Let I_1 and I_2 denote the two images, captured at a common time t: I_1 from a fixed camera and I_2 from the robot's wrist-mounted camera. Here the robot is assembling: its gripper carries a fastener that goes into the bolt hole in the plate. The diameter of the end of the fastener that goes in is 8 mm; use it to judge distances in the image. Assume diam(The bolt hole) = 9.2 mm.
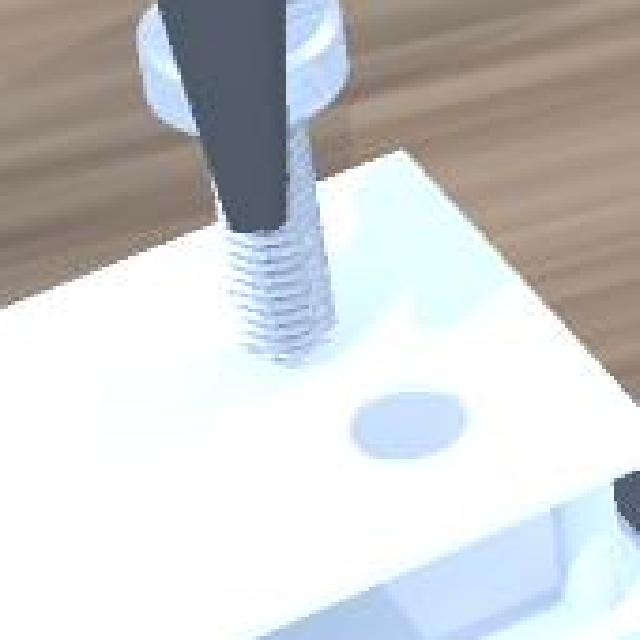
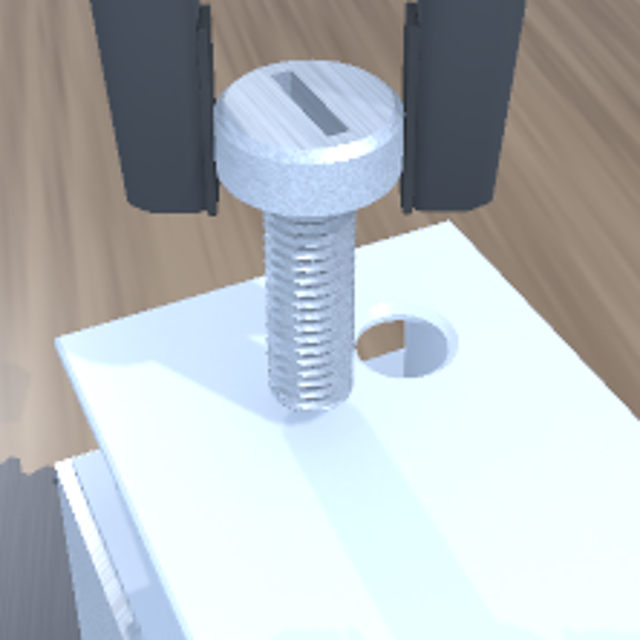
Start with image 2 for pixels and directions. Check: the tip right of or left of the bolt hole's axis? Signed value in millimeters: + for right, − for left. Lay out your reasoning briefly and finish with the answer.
Tip at (310, 383), bolt hole at (401, 339)
Gap along the axis ≈ 2.5 mm
Pushed straight in, it lands at (311, 404)
Its miss has a component of 89.7 px left
Scale that way ≈ 10.54 px/mm
Offset = 89.7 / 10.54 = 8.5 mm
=> -8.5
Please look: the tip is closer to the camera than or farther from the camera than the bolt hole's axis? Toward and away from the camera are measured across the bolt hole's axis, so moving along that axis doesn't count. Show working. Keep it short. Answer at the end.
Image 2: tip at (310, 383), bolt hole at (401, 339)
Image 1: tip at (287, 328), bolt hole at (407, 413)
Let g be the gap along the axis, d the offset away from image 2's camera, and s the offset to the right in image 2
s ≈ -8.5 mm
In image 2 it looks -4.5 mm out along the axis: 0.75 g + 0.66 d + 0.03 s = -4.5
In image 1 it looks -8.2 mm across the axis (right is positive): 0.99 d - 0.11 s = -8.2
Solving: g = 2.5 mm, d = -9.2 mm
=> closer
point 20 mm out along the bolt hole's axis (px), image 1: (377, 208)
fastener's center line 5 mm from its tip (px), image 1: (279, 278)
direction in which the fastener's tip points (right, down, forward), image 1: [0.04, 0.83, 0.55]
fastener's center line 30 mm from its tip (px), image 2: (308, 103)
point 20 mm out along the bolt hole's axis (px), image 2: (408, 170)
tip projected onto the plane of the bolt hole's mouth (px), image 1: (291, 353)
